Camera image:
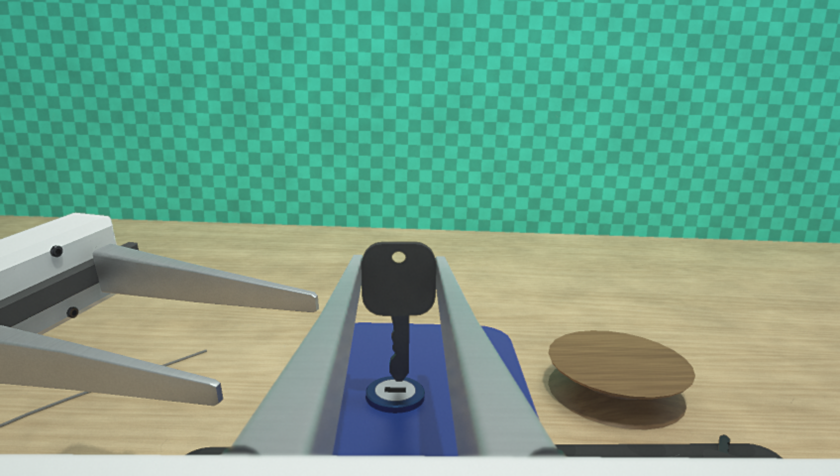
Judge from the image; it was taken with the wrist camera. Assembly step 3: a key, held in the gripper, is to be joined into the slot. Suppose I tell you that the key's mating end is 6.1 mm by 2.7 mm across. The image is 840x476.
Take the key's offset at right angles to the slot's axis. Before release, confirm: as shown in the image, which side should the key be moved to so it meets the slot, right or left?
Left
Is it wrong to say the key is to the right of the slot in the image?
No
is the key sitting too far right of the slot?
yes
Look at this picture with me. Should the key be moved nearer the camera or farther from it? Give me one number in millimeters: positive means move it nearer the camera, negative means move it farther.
+1.0 mm
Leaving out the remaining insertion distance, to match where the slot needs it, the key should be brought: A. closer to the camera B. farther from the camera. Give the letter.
A
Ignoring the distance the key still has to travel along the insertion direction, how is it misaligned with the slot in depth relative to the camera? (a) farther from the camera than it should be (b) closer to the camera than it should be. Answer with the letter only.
a
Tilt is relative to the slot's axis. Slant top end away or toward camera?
toward
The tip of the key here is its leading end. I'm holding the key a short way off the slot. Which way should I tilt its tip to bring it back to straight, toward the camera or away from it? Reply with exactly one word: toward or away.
away
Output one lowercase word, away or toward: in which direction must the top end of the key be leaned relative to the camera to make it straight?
toward
